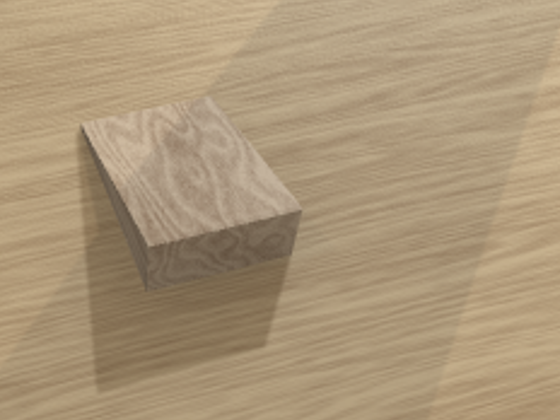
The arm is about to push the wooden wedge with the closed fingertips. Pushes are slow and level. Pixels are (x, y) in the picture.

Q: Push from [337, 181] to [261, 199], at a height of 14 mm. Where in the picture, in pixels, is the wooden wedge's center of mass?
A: [192, 194]

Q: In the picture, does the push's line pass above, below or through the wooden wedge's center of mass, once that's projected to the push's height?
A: Below it

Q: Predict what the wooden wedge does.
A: It slides, and turns clockwise by about 15° (seen from above).
